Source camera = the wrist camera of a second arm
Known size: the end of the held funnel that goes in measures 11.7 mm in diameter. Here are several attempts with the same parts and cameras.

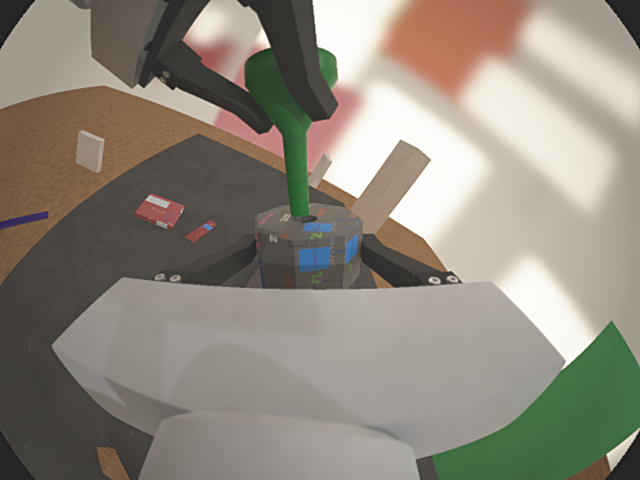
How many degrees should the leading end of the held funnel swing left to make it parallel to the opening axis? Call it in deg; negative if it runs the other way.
3
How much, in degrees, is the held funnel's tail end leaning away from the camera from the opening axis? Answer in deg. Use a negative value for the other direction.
3
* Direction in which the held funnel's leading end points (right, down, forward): [0.05, 0.93, 0.35]

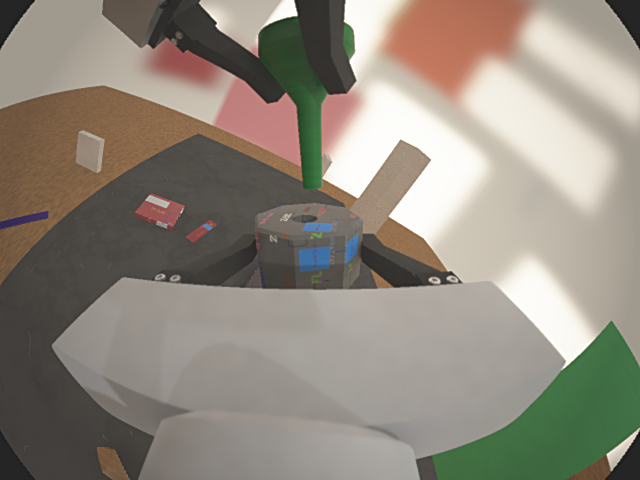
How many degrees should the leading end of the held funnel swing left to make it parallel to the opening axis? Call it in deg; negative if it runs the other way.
2
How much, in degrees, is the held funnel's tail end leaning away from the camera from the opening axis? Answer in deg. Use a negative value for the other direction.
-3
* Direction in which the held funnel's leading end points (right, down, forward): [0.04, 0.90, 0.44]
